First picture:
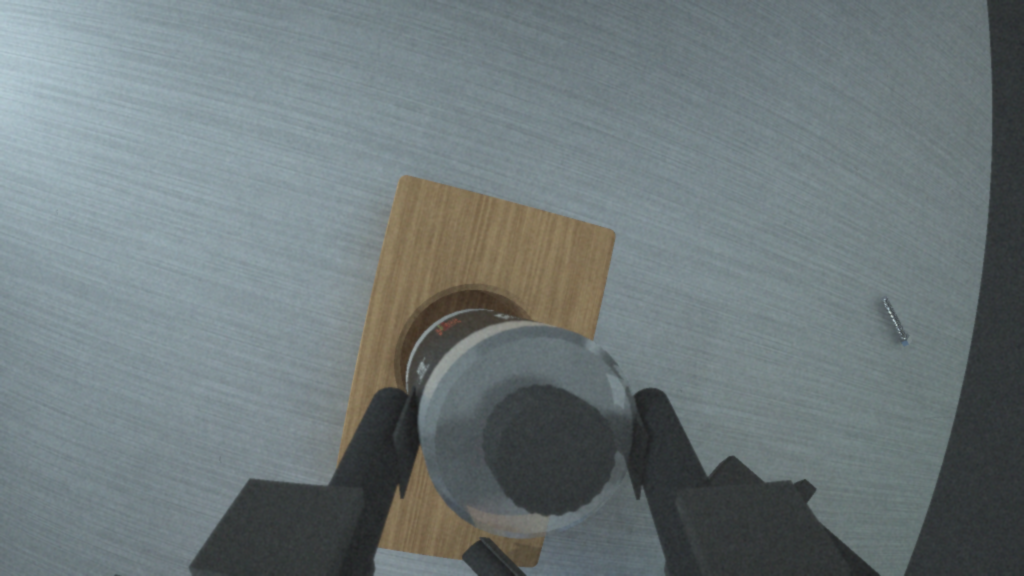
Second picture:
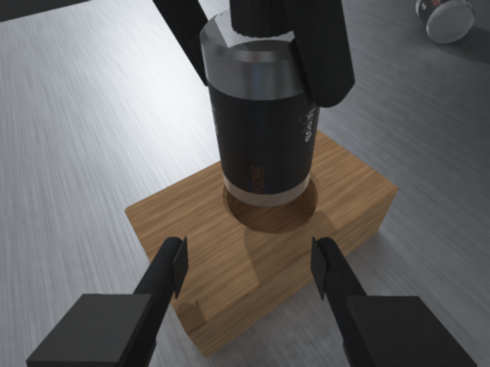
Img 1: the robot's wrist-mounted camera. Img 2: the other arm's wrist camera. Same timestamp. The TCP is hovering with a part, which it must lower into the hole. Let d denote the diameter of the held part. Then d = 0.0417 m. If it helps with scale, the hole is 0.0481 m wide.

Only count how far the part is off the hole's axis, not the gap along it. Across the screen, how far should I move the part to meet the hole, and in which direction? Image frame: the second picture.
3 mm to the right
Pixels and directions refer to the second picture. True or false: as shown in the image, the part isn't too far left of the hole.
False
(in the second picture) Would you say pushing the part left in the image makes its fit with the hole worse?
Yes
